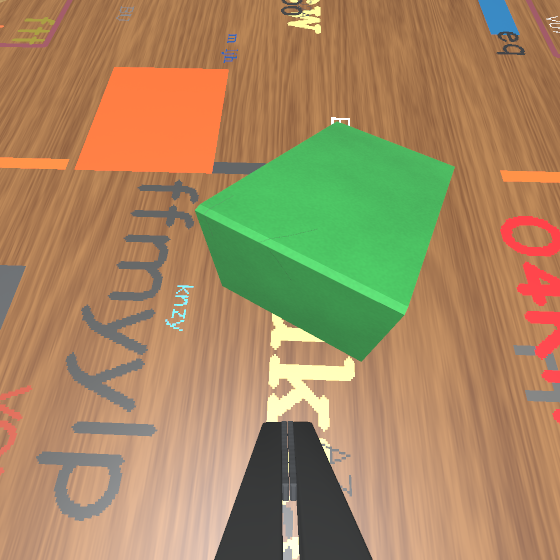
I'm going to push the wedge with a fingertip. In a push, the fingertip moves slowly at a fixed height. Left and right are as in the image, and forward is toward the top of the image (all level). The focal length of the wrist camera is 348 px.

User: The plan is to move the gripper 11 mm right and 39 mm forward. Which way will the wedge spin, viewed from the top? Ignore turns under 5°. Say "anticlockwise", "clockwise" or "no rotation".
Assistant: no rotation

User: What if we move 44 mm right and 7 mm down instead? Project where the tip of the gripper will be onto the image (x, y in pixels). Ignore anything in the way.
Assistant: (449, 428)
